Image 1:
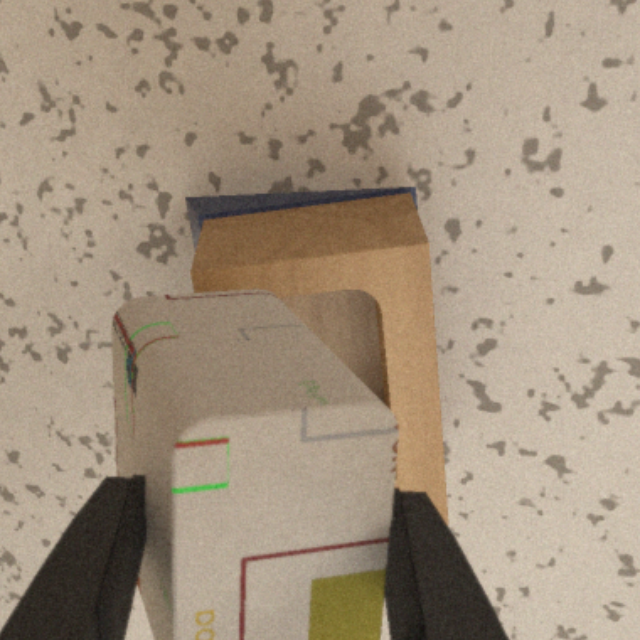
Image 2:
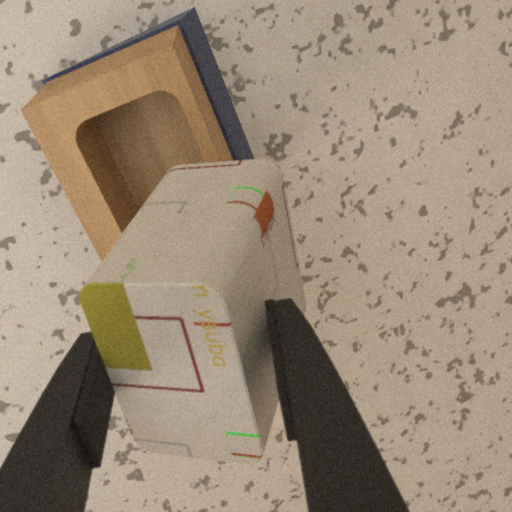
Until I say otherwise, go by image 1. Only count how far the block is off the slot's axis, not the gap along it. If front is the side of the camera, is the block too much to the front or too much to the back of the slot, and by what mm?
Too much to the front, 13 mm.
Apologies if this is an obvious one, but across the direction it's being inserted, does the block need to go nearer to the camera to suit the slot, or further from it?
further
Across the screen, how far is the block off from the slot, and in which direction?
27 mm to the left
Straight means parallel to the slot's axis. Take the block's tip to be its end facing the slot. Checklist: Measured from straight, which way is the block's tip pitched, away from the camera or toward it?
The tip is pitched 4.8° away from the camera.
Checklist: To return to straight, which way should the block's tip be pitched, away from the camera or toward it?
The tip should be pitched 4.8° toward the camera.
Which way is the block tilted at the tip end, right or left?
Left
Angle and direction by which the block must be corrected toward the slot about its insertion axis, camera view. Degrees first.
10.2° counterclockwise
